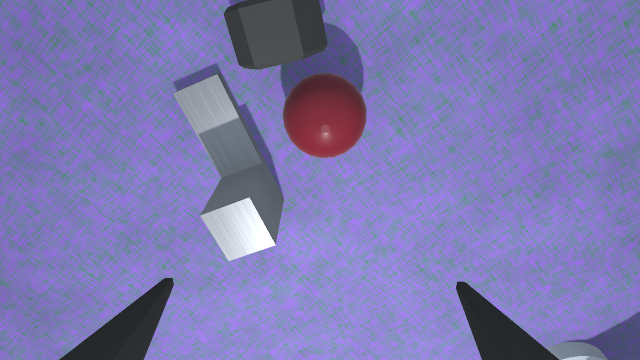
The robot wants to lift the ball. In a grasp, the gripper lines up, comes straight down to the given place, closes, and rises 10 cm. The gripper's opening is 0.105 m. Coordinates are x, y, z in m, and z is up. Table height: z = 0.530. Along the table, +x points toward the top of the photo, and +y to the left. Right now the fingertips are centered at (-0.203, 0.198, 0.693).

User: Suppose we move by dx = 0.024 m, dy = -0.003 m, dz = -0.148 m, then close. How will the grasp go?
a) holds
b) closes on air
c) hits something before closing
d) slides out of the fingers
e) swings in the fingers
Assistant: a

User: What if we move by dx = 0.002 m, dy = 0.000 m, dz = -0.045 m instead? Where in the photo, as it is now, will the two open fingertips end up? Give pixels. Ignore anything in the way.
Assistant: (206, 214) and (425, 217)

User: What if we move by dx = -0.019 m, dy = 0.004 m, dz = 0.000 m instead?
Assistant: (170, 318) and (438, 322)

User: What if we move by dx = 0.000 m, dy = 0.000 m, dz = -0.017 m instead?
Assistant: (188, 252) and (442, 256)

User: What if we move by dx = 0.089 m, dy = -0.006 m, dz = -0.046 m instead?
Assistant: (193, 14) and (469, 19)

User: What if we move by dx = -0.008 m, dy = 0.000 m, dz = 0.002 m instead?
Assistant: (175, 300) and (454, 304)

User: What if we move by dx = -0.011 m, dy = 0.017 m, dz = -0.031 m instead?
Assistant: (164, 253) and (392, 256)

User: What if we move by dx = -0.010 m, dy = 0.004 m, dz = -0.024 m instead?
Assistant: (187, 262) and (424, 266)

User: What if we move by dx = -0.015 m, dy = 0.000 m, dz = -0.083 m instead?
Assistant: (228, 206) and (405, 209)
